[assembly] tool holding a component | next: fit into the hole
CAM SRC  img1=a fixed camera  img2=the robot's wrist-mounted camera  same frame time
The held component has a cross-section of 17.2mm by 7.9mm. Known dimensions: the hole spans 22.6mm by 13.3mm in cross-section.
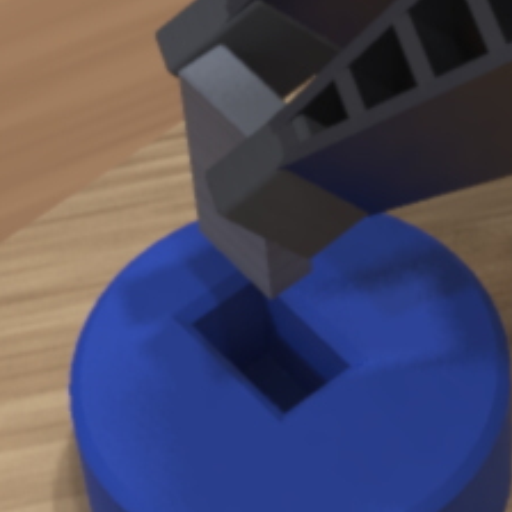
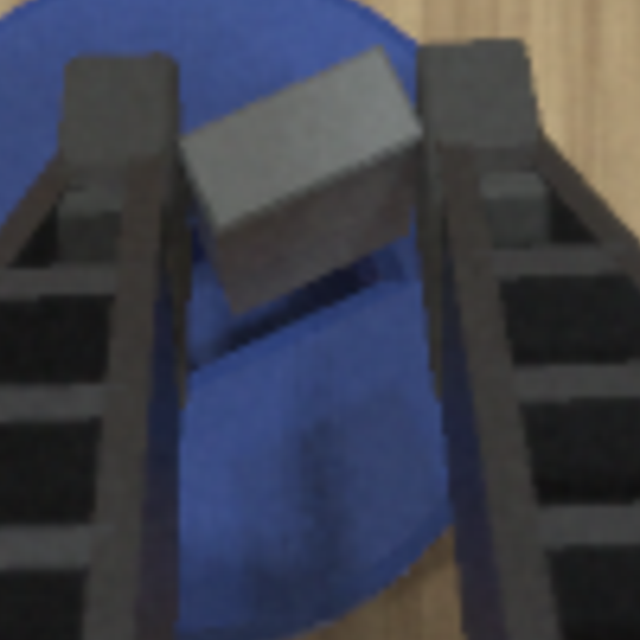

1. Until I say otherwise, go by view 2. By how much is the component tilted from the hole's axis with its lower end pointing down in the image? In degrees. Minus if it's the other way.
0

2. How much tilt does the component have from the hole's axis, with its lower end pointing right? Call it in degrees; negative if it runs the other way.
0

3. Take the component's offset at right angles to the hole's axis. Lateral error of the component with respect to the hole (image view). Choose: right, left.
Right

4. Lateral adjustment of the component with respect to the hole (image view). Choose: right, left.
Left

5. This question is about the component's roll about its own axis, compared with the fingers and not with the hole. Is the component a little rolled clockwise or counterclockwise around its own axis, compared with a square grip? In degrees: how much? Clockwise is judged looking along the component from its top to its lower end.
counterclockwise, 23°
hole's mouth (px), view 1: (269, 337)
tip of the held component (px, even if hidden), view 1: (255, 253)
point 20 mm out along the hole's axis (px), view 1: (260, 260)
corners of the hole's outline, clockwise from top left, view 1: (189, 316), (256, 269), (350, 359), (283, 407)
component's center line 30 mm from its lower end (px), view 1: (241, 128)
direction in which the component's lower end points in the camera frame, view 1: [-0.01, 0.59, 0.81]
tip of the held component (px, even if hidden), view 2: (303, 237)
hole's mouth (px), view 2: (248, 264)
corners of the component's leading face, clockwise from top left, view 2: (206, 241), (367, 165), (401, 233), (238, 310)
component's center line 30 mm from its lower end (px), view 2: (300, 163)
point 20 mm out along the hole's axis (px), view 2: (242, 222)
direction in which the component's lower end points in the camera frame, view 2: [0.01, 0.36, 0.93]
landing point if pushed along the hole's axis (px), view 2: (304, 267)
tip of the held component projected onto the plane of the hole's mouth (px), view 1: (262, 309)

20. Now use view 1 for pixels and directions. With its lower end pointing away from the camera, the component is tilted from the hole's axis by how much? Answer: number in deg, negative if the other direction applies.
0
